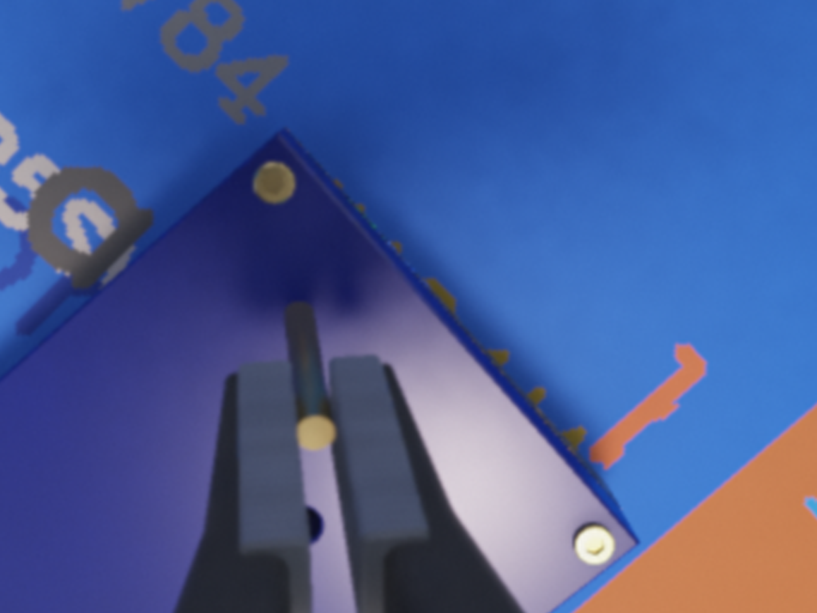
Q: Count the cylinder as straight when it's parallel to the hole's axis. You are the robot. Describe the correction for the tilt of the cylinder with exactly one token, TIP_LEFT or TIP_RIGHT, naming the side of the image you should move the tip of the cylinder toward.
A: TIP_RIGHT
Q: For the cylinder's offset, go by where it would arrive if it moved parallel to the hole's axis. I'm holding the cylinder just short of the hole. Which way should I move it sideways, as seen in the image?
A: Right.
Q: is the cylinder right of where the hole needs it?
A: no
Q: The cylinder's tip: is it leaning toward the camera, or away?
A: toward
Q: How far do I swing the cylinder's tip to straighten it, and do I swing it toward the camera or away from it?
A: 12°, away from the camera
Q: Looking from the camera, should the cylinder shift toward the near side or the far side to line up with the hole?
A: Far side
